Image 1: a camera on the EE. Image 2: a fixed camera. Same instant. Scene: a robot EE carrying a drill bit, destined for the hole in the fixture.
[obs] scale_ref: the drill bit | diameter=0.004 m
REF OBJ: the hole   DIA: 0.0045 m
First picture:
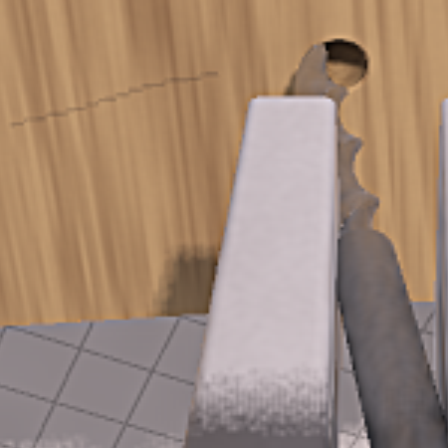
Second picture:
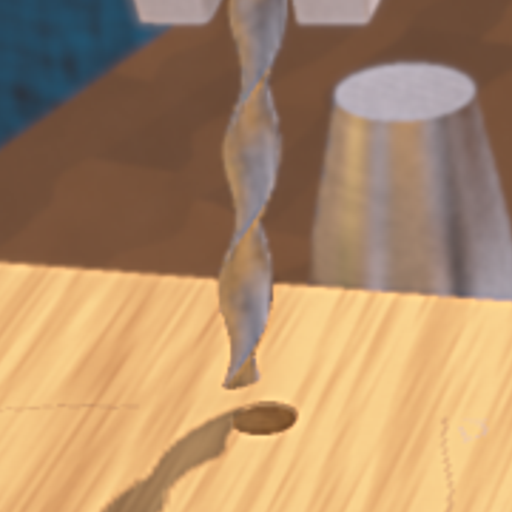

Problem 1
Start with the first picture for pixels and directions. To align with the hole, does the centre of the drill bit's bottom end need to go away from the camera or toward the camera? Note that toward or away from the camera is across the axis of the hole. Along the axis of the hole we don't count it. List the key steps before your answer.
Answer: The first picture: leading end at (313, 67), hole at (339, 67)
The second picture: leading end at (241, 381), hole at (264, 418)
Let g be the gap along the axis, d the offset away from the first picture's camera, and s the offset to the right in the first picture
s ≈ -1.9 mm
In the first picture it looks -0.1 mm out along the axis: 0.5 g + 0.87 d + 0.01 s = -0.1
In the second picture it looks 2.7 mm out along the axis: 0.87 g - 0.46 d - 0.15 s = 2.7
Solving: g = 2.1 mm, d = -1.3 mm
Final answer: away

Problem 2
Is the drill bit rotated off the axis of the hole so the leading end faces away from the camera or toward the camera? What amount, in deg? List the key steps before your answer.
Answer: If it were straight, the drill bit would be seen about 30° from end-on
It's seen about 20° from end-on
Its back end leans 30 - 20 = 10° toward the camera, so its leading end points away from the camera
Final answer: 10° away

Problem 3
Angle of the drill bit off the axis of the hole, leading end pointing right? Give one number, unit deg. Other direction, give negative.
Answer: -4

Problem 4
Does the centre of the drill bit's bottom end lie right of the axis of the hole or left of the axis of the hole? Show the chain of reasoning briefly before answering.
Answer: Leading end at (313, 67), hole at (339, 67)
Gap along the axis ≈ 2.1 mm
Pushed straight in, it lands at (313, 53)
Its miss has a component of 24.9 px left
Scale that way ≈ 12.85 px/mm
Offset = 24.9 / 12.85 = 1.9 mm
Final answer: left
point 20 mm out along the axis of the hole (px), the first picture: (350, 212)
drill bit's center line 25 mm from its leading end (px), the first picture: (347, 198)
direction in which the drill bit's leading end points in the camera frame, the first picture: [-0.12, -0.45, 0.88]
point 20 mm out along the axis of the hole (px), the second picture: (244, 160)
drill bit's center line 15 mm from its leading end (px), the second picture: (250, 177)
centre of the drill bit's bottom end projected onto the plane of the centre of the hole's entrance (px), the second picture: (243, 407)
